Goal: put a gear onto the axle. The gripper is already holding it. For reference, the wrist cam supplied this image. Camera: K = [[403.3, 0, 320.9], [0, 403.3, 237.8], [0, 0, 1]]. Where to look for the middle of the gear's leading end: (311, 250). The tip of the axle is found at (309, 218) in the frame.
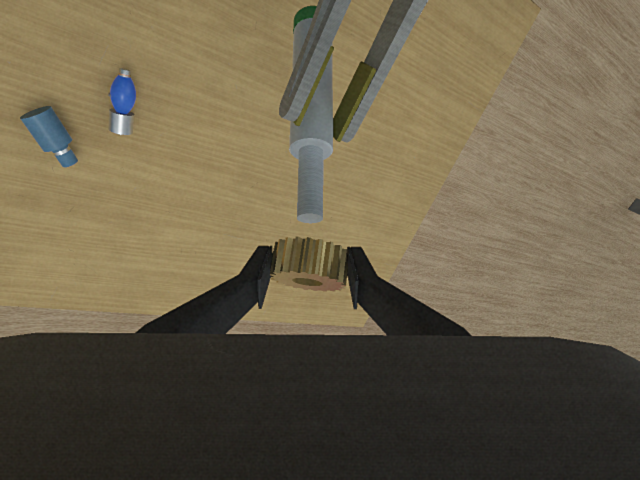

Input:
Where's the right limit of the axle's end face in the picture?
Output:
(323, 218)

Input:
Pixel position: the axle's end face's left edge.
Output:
(296, 218)

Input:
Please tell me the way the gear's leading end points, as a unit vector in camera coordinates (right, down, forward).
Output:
[0.13, -0.94, 0.33]

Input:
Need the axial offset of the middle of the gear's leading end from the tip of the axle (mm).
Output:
13 mm

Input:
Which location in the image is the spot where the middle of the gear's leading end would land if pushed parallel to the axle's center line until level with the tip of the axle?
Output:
(312, 214)

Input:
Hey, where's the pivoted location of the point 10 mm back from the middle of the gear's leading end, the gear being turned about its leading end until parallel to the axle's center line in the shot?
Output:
(311, 278)

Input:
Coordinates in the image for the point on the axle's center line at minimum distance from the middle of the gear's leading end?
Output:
(309, 253)

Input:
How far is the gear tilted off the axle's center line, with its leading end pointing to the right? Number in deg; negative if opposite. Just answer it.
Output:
7

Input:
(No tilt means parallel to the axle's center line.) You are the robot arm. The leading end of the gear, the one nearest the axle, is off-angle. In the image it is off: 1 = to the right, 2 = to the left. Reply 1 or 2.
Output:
1

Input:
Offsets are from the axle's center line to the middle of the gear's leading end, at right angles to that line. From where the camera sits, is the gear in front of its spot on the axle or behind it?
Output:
in front

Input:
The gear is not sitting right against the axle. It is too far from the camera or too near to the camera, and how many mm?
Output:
Too near to the camera, by 4 mm.

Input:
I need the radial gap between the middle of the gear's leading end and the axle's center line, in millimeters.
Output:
4 mm
